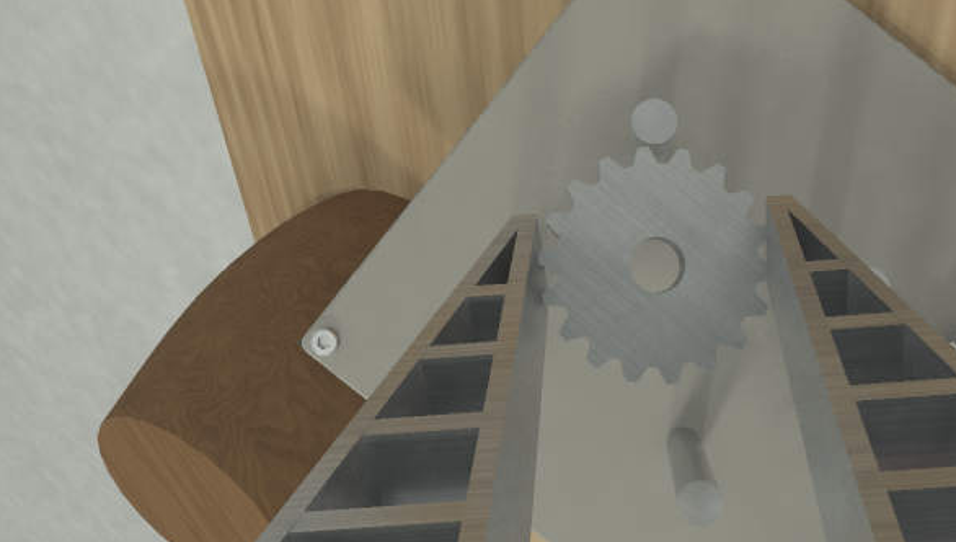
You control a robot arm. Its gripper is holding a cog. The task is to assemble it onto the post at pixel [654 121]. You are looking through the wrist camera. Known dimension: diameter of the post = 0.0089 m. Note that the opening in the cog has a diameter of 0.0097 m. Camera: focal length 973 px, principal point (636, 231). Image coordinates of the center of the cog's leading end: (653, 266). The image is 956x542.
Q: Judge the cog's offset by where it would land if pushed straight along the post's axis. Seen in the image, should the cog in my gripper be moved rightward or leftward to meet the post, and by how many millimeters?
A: Rightward, 0.6 mm
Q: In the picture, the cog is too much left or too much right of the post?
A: Too much left
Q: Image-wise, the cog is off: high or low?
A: Low
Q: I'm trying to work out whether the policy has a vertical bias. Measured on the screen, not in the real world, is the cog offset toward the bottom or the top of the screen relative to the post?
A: Bottom
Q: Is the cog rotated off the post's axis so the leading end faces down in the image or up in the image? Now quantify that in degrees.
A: down, 3°
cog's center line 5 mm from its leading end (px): (655, 265)
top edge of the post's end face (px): (654, 98)
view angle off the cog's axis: 5°
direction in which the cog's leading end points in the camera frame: [-0.07, 0.06, 1.00]
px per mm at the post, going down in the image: 5.1
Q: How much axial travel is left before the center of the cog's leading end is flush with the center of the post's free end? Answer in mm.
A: Can't tell exactly when looking along the axis: roughly 0 to 20 mm. A side view would settle it.
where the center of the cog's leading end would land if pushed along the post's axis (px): (651, 265)
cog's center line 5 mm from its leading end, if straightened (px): (653, 266)
